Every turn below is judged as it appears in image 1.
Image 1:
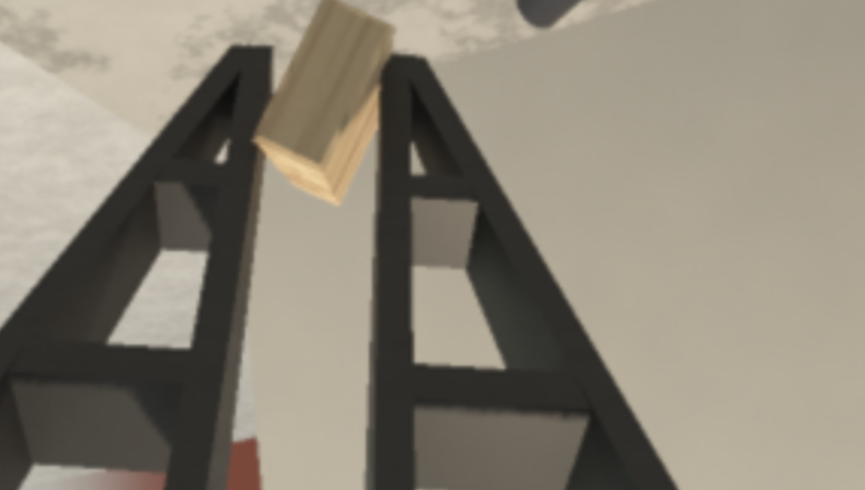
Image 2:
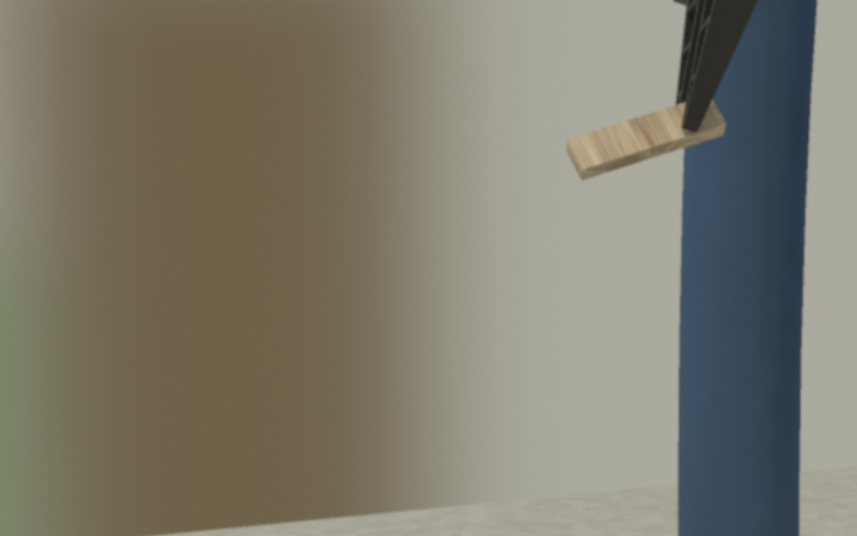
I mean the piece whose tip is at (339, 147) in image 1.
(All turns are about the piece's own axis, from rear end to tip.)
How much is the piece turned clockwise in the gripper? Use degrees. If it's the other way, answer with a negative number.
22
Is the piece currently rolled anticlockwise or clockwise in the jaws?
clockwise
